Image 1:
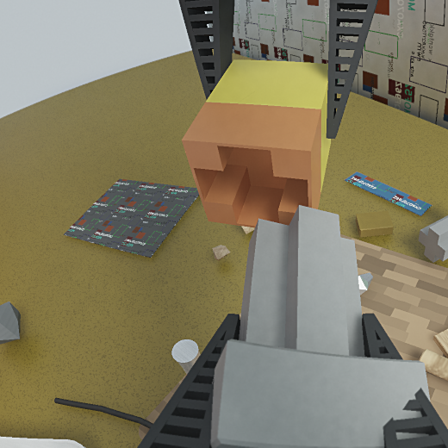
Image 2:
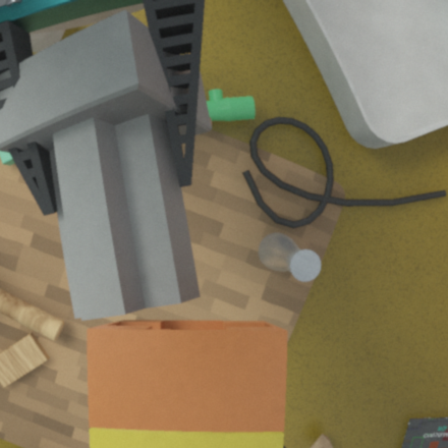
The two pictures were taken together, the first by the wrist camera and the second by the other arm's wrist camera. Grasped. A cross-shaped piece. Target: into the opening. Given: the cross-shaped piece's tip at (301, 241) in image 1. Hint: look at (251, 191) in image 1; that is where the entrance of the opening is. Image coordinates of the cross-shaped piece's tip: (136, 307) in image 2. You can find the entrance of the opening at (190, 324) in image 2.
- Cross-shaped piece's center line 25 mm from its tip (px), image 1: (301, 298)
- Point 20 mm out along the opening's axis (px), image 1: (235, 237)
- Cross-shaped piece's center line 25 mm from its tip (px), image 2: (122, 228)
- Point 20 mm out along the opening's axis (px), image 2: (191, 246)
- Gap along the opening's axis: 3.6 mm
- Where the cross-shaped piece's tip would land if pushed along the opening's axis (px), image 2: (136, 319)
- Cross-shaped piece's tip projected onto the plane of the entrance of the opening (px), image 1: (303, 234)
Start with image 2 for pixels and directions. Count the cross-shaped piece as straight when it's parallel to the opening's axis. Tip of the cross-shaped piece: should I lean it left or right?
Left.
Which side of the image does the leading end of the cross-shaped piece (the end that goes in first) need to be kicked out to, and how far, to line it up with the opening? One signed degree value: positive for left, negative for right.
10°
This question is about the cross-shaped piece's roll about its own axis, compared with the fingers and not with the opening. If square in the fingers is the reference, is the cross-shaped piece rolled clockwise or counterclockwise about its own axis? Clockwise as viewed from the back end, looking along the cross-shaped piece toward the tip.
Clockwise
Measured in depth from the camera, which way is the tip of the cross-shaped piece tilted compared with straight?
Away from the camera
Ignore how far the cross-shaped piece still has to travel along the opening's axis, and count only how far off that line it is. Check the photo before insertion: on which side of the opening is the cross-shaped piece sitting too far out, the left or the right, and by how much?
The left, 15.3 mm
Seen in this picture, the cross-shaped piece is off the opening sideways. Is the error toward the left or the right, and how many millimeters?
Toward the left, 15.3 mm
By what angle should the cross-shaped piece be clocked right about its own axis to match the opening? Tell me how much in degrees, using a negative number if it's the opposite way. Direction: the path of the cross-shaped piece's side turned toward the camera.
21
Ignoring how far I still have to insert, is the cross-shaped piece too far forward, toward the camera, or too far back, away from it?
It's too far back.
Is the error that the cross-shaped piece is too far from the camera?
Yes
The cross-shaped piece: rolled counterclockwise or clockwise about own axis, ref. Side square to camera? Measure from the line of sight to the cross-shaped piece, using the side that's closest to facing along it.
Clockwise
